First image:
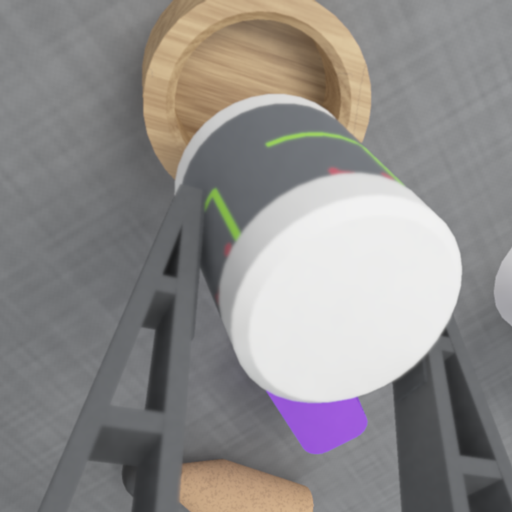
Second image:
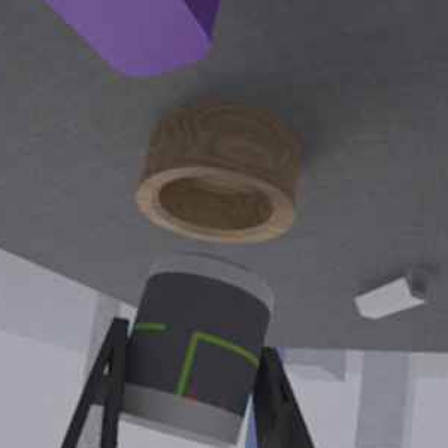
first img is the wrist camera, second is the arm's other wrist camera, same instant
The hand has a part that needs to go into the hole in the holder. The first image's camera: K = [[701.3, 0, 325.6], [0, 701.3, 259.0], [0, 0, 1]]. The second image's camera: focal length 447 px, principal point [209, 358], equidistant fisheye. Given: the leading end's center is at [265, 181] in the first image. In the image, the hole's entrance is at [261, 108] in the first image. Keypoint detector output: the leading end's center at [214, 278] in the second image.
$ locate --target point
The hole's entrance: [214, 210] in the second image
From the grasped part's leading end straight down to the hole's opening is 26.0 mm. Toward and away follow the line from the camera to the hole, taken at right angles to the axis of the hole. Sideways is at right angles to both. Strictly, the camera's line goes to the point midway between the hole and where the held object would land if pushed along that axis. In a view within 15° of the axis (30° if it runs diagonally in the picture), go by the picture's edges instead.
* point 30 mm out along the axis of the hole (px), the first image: [285, 154]
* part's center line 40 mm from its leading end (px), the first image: [339, 289]
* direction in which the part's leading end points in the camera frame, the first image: [-0.35, -0.51, 0.79]
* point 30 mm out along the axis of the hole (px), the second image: [202, 296]
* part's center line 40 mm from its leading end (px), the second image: [176, 411]
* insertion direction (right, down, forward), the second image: [0.13, -0.98, 0.15]
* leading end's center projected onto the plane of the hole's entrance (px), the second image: [224, 201]
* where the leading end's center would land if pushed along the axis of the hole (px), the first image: [247, 138]

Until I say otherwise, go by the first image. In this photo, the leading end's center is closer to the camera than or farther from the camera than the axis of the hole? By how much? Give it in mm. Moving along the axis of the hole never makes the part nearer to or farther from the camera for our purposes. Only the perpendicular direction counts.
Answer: farther, 5 mm

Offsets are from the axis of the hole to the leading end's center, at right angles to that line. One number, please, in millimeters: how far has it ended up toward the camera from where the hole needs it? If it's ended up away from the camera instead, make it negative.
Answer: -5 mm

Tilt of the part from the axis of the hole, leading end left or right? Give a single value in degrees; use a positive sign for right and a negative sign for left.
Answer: -5.6

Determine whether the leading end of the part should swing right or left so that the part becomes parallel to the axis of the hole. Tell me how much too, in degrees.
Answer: right, 5.6°

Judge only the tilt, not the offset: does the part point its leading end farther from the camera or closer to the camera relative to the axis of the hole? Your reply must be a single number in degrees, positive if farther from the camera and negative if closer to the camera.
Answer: -5.8

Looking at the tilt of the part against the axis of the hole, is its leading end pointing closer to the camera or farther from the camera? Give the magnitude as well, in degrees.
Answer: closer, 5.8°

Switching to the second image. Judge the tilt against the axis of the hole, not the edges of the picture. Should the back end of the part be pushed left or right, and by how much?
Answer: Right, 7.7°

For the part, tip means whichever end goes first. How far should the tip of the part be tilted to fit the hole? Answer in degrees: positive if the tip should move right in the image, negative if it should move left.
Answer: -7.7°
